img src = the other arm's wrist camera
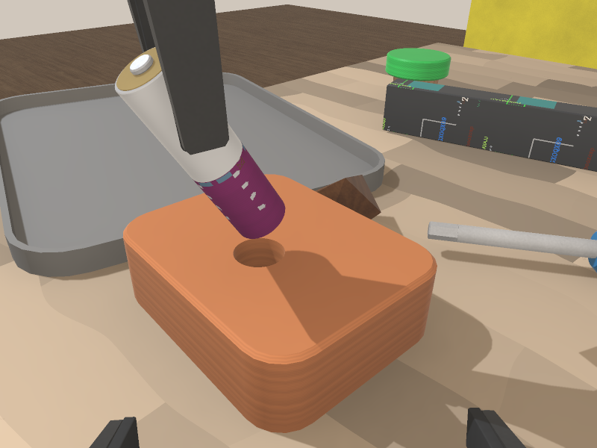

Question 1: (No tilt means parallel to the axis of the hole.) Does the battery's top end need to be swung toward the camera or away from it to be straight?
The top end needs to be swung away from the camera.

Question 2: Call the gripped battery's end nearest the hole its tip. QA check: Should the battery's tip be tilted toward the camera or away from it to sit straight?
The tip should be tilted 18° toward the camera.

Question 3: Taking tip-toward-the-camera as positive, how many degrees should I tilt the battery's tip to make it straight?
18 degrees

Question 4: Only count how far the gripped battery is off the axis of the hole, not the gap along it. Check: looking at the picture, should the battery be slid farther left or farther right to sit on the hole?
Farther left

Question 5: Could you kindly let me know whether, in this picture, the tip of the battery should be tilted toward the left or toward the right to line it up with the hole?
The tip should be tilted toward the left.

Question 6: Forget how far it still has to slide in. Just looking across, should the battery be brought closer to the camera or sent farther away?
farther away

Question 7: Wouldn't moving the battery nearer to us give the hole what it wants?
No
